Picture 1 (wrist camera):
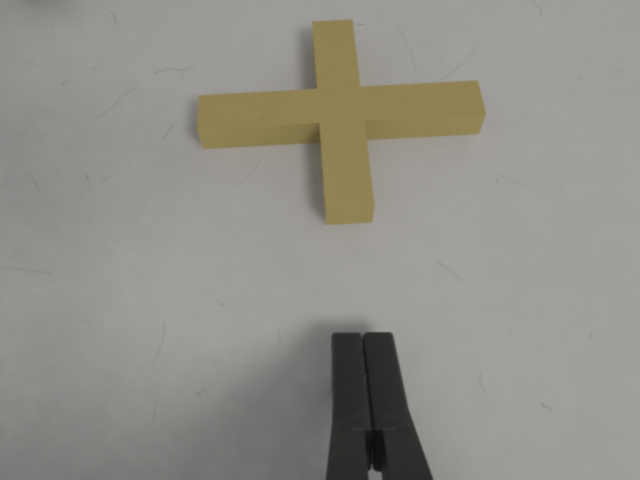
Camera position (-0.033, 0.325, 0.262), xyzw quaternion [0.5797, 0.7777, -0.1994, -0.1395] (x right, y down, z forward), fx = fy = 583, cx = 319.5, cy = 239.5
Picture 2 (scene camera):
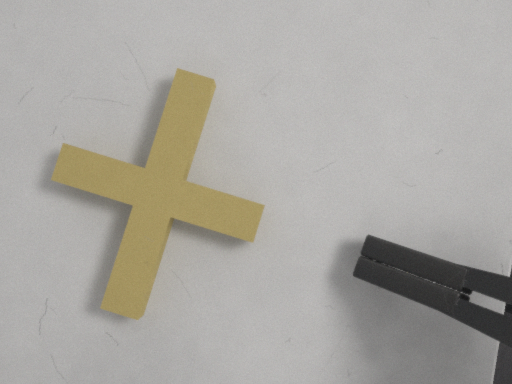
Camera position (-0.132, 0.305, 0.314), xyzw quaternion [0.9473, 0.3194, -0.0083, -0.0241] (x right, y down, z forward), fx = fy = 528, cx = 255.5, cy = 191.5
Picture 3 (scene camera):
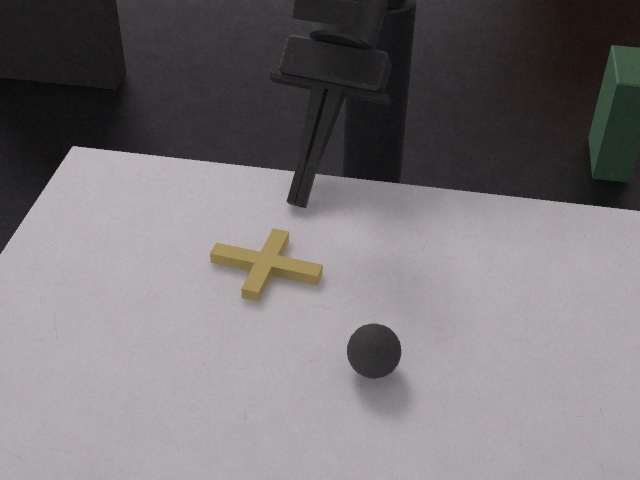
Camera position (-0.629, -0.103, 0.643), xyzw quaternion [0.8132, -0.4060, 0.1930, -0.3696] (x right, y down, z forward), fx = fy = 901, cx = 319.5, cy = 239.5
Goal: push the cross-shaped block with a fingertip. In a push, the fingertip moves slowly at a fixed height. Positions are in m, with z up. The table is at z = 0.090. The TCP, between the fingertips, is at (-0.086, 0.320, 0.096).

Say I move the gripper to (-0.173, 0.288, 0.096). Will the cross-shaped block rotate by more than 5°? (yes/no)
no

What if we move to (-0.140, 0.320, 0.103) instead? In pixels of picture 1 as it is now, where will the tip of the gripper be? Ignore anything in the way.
(405, 189)

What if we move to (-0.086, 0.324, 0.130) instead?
(387, 312)

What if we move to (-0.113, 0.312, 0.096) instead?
(360, 263)
